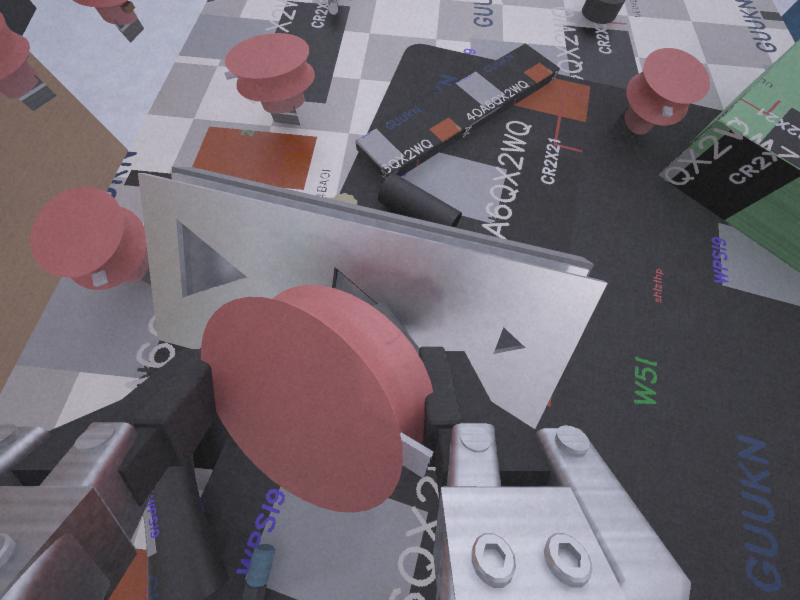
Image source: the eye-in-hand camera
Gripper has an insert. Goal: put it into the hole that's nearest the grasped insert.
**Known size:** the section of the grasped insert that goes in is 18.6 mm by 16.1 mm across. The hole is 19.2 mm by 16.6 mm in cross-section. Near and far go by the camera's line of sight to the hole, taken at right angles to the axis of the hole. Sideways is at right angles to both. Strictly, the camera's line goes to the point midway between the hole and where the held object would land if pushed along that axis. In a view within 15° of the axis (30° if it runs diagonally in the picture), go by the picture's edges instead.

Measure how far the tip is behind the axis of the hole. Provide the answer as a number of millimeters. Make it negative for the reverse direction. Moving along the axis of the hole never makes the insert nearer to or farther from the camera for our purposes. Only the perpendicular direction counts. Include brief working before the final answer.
Tip at (391, 336), hole at (349, 303)
Gap along the axis ≈ 4.0 mm
Pushed straight in, it lands at (393, 330)
Its miss has a component of 2.8 px away from the viewer
Scale that way ≈ 2.85 px/mm
Offset = 2.8 / 2.85 = 1.0 mm
Answer: 1.0

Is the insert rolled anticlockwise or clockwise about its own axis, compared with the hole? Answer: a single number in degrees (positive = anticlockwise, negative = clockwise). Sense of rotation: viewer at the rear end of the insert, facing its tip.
-2

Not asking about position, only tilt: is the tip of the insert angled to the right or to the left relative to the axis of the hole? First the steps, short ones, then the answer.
Tip at (391, 336)
30 mm back along its center line: (326, 377)
If it were straight, that would be at (366, 405)
The difference has a component of 48.4 px to the left
At about 4.7 px/mm, that's 48.4 / 4.7 = 10.3 mm
Its rear end leans asin(10.3 / 30) = 20° that way, so its tip points to the right
Answer: right
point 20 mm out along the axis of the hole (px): (325, 334)
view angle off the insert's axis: 33 degrees
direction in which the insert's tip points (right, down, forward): [0.44, -0.17, 0.88]
